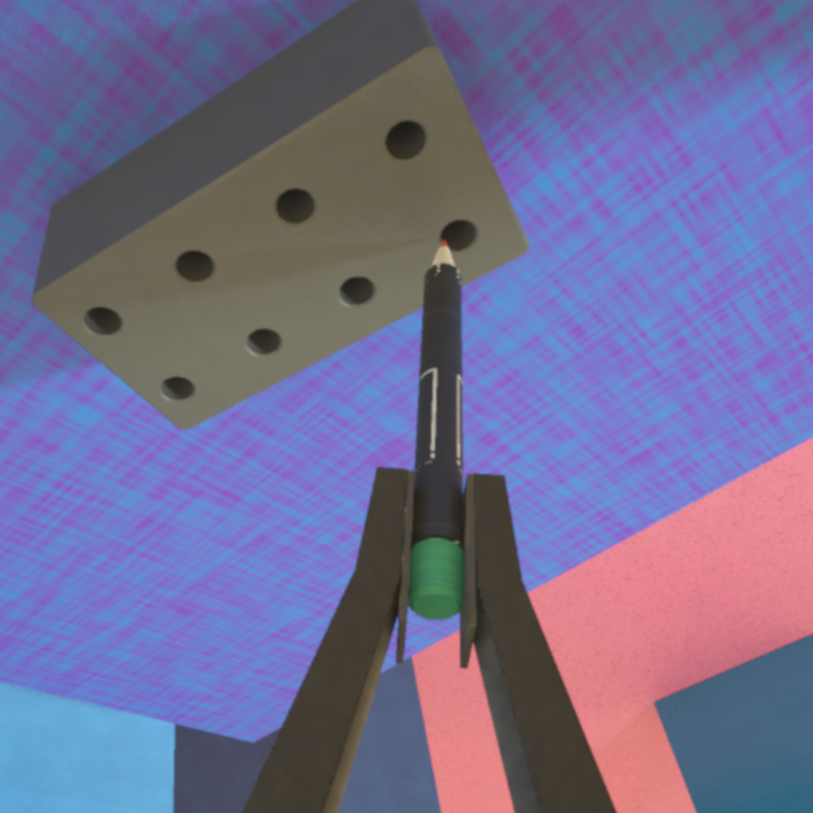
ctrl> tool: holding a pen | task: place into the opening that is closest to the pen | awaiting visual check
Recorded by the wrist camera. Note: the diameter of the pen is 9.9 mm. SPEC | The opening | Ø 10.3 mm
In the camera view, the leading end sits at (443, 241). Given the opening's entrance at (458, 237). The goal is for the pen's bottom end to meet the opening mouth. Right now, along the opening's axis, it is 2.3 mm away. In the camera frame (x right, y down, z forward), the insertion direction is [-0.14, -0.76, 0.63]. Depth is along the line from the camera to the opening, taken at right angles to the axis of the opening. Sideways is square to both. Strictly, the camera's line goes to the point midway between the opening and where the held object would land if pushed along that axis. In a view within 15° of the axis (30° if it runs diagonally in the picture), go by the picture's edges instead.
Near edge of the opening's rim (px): (453, 222)
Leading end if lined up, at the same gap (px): (460, 242)
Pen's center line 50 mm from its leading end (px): (441, 350)
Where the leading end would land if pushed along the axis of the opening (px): (442, 236)
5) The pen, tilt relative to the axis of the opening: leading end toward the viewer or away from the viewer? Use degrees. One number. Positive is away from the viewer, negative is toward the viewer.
+8
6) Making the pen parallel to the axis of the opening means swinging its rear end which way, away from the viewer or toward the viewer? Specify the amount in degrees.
Away, 8°
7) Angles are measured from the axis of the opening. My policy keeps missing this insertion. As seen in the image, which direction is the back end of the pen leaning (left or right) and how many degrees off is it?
Left, 10 degrees
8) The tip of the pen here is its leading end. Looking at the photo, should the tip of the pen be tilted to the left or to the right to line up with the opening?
To the left.
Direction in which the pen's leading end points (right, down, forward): [0.08, -0.72, 0.69]
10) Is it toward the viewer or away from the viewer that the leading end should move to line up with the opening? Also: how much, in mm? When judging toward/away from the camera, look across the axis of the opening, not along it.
Away, 2 mm
